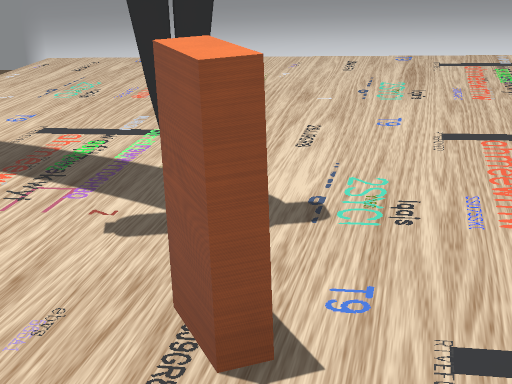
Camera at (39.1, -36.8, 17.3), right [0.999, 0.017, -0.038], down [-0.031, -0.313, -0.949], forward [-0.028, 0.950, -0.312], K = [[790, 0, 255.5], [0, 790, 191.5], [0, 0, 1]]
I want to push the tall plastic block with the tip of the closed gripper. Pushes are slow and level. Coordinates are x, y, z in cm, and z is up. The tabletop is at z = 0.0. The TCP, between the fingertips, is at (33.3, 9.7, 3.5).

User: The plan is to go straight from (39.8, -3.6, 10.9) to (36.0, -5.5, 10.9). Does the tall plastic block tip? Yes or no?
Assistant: Yes
